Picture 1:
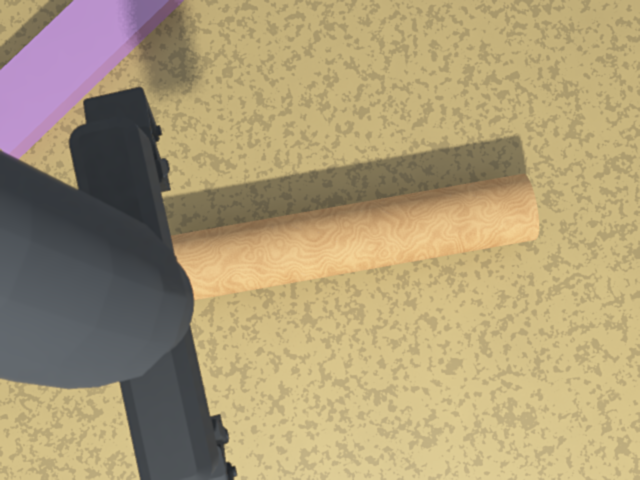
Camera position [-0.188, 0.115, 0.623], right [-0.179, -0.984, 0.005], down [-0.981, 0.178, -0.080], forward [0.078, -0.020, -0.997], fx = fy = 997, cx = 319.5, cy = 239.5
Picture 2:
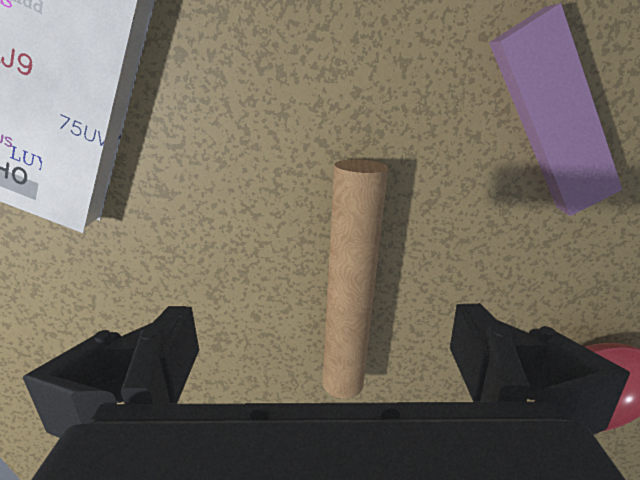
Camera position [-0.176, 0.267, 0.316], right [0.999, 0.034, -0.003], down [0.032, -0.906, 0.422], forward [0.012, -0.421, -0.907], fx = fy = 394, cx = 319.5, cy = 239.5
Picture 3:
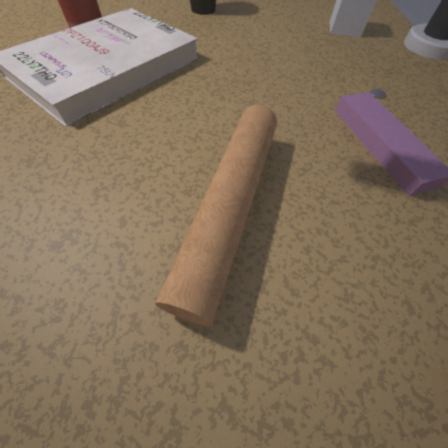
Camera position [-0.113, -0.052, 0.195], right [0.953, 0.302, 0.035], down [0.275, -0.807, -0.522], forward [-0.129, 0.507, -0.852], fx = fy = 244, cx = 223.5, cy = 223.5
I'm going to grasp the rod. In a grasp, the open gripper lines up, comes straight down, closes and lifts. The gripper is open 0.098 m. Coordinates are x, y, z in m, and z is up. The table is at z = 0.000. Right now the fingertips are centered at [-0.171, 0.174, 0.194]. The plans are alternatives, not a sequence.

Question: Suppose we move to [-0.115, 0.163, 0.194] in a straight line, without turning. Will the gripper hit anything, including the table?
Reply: No.

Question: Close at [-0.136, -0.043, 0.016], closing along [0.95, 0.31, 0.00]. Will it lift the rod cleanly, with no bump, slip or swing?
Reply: No.

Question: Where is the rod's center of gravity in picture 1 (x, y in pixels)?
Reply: [351, 238]

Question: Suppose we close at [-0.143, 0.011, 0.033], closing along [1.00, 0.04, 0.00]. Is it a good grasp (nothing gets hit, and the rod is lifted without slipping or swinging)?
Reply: No

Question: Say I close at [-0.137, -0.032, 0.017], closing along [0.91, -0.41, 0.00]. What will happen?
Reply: It slips out as the fingers close.

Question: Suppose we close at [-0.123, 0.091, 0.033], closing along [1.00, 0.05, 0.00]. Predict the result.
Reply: It slips out of the fingers as they lift.
